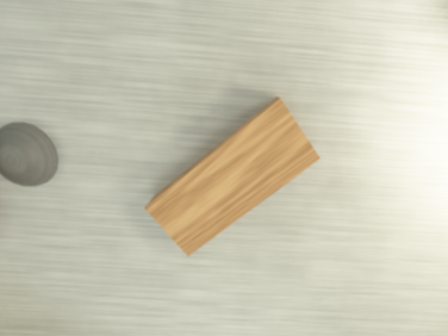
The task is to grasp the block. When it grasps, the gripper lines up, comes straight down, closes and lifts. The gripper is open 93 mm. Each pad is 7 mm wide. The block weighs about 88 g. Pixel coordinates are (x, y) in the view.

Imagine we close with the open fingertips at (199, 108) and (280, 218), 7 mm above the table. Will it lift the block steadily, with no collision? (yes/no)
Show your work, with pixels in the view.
Way in: clear.
The fingers overlap it by 23 mm from their tips.
Width at the pads: 43 mm
Once gripped, the pads press on it head-on.
Weight: about 88 g
Center of mass: (231, 178), 10 mm horizontally from the middle of where it's gripped
The pads can hold that.
Answer: yes
